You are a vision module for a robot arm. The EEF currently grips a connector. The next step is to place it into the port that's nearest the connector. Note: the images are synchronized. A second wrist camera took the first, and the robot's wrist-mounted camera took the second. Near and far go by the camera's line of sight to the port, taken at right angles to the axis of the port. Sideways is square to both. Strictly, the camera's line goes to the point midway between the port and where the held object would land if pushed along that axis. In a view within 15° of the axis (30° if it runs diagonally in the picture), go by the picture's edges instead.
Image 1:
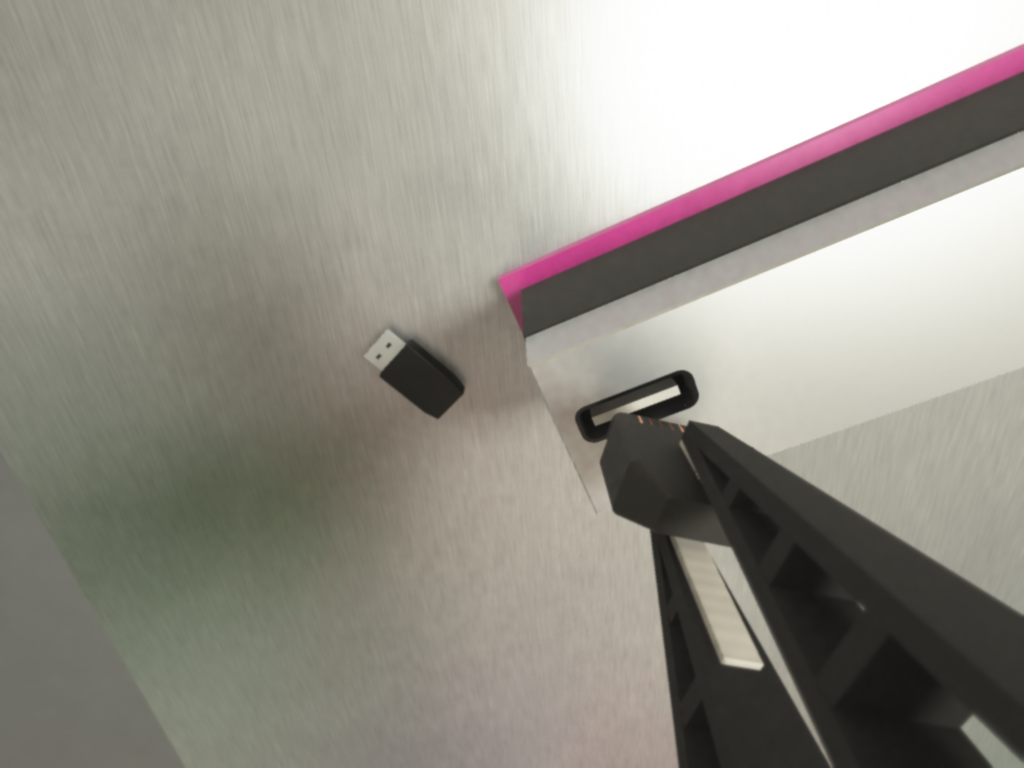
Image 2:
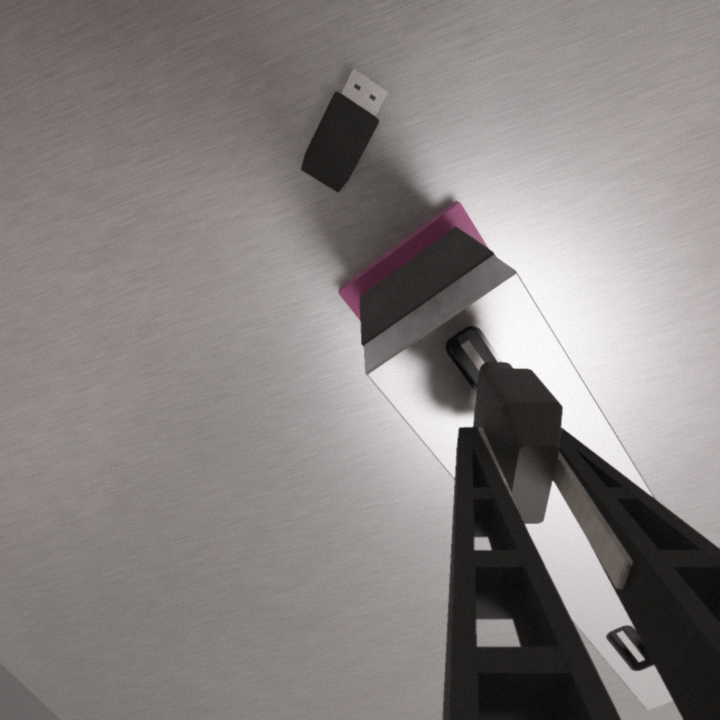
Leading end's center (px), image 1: [666, 438]
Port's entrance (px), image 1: [636, 407]
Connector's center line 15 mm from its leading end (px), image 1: [687, 477]
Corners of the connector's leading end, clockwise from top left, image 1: [614, 409], [730, 434], [716, 464], [603, 441]
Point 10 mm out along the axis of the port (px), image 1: [646, 428]
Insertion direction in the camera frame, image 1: [0.01, -0.41, 0.91]
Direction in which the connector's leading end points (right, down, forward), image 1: [0.01, -0.41, 0.91]
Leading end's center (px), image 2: [490, 409]
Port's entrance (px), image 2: [486, 373]
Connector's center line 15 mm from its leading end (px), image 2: [509, 444]
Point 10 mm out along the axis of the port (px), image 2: [497, 390]
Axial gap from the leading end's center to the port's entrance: 10.3 mm
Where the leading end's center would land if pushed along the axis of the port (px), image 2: [479, 389]
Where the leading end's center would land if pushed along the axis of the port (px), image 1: [655, 416]
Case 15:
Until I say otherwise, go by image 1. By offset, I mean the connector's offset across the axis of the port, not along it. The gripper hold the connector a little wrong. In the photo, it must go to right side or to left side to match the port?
Left side
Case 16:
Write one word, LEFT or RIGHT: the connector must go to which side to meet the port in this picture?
LEFT
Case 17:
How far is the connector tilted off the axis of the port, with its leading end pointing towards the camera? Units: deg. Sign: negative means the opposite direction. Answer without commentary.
0
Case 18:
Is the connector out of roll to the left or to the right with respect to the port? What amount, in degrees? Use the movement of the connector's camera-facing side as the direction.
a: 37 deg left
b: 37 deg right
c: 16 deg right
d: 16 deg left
b
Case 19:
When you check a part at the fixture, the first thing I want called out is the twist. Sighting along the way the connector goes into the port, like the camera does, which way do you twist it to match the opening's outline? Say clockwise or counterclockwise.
counterclockwise
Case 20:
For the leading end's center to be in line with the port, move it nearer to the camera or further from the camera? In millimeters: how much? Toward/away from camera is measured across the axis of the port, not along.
4.3 mm nearer
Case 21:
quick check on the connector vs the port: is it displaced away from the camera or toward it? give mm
away from the camera, 4.3 mm
